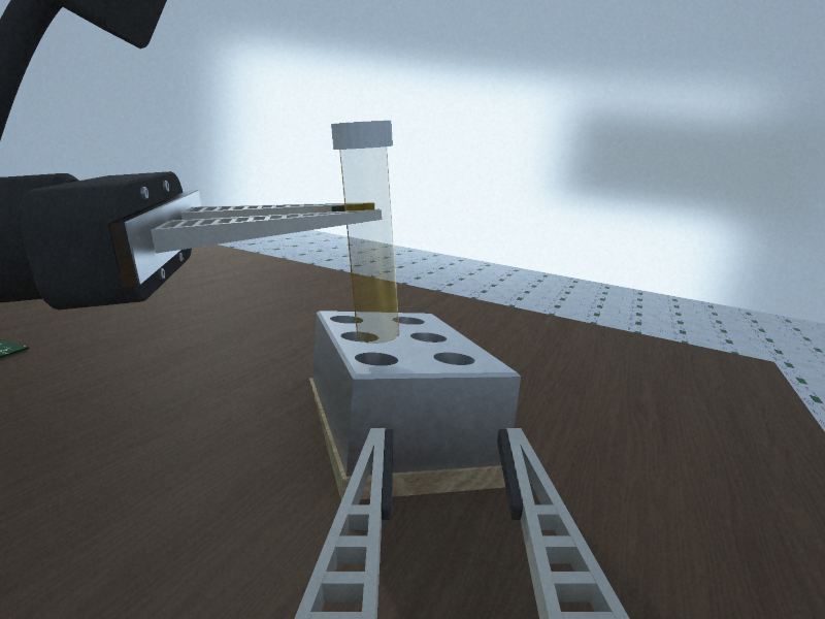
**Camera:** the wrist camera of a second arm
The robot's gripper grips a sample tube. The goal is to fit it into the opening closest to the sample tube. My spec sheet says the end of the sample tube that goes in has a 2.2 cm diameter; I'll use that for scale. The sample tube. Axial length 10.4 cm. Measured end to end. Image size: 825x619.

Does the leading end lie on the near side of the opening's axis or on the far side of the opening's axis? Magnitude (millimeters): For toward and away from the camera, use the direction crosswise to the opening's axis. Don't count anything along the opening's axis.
far side, 2 mm

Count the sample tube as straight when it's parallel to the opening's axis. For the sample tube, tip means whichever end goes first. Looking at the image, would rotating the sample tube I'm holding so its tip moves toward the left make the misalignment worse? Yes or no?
No

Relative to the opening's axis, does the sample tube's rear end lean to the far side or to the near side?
near side

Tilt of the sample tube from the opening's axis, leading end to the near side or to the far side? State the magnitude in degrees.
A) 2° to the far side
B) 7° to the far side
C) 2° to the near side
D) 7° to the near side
B

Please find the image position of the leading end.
[378, 336]

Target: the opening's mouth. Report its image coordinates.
[376, 358]

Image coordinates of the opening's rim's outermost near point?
[376, 365]

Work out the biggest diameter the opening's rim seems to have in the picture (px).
44 px

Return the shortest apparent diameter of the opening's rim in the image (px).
13 px

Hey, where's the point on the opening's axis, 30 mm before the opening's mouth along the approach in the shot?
[381, 302]

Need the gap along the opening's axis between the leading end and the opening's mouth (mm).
12 mm

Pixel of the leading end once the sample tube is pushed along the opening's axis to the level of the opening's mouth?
[376, 357]

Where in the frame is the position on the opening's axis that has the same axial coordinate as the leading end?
[378, 337]
